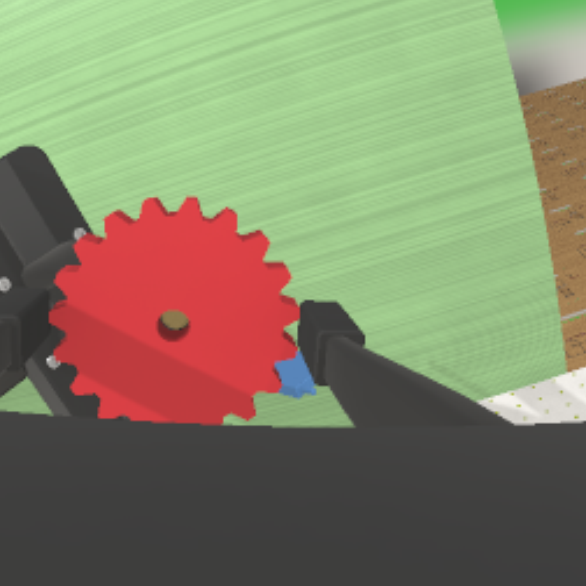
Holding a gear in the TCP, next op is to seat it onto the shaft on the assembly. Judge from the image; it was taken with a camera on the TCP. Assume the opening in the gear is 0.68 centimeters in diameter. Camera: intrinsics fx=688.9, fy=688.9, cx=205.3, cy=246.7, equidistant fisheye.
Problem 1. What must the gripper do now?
It's lined up and straight, so push it straight on.
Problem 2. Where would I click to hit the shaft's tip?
(175, 315)
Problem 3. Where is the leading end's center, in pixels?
(175, 315)
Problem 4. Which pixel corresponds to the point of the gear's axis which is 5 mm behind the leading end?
(174, 321)
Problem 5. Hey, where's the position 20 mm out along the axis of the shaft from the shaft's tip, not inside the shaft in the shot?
(169, 340)
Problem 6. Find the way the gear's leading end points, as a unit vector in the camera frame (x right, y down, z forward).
[0.01, -0.14, 0.99]
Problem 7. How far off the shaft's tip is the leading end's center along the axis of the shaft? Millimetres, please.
Hard to tell when looking along the axis: about 0 to 3 mm. A look from the side would help.
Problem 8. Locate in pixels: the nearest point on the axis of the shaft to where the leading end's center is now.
(175, 315)
